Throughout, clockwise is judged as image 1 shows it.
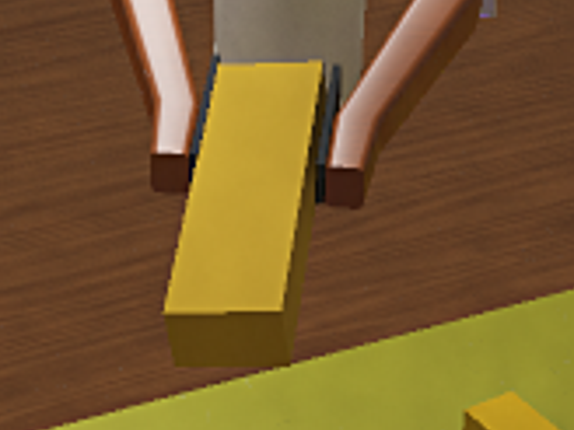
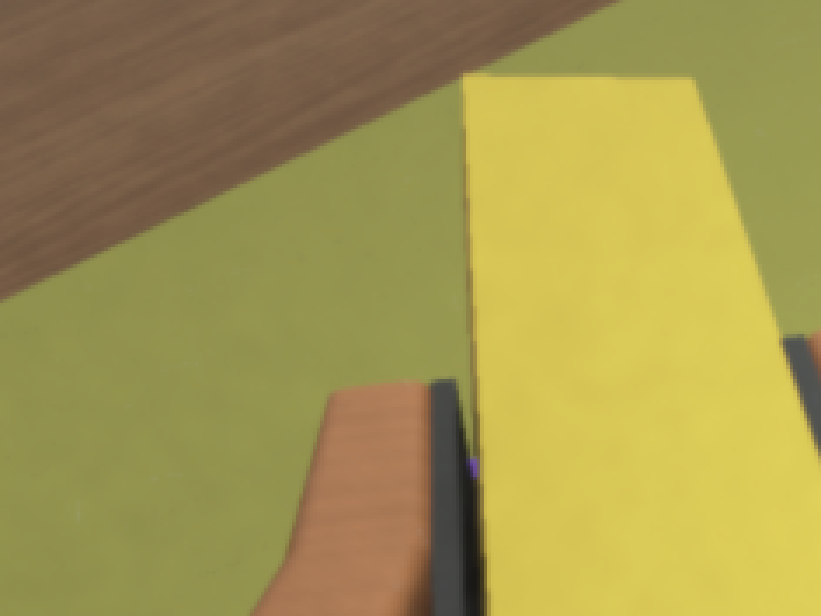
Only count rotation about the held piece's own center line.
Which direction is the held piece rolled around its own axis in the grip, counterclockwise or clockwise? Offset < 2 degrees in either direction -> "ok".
counterclockwise

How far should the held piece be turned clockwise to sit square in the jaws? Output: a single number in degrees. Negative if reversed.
8
